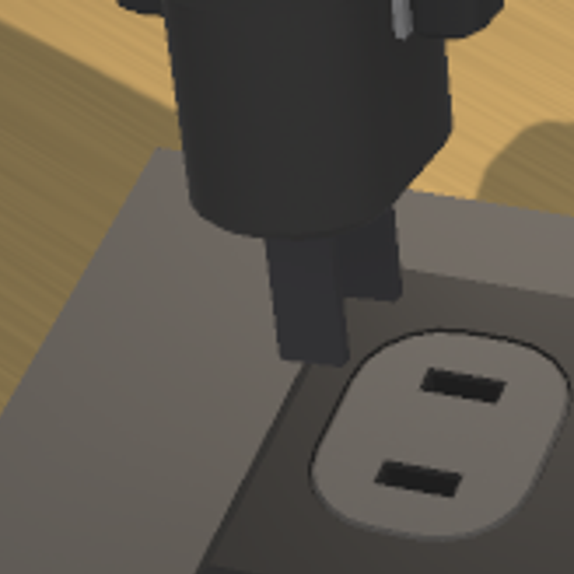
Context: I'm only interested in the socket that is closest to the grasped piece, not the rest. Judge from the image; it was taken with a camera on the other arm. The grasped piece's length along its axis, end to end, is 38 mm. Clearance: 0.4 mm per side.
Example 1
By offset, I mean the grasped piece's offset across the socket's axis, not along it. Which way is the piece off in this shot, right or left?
It's off to the left.
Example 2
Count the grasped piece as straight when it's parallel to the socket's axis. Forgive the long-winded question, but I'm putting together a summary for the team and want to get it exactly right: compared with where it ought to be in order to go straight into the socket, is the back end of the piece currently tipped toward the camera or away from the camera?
Away
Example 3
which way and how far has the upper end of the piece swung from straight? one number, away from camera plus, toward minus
+15°
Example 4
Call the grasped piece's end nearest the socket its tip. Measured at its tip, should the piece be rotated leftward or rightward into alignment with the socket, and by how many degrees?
Rightward, 2°
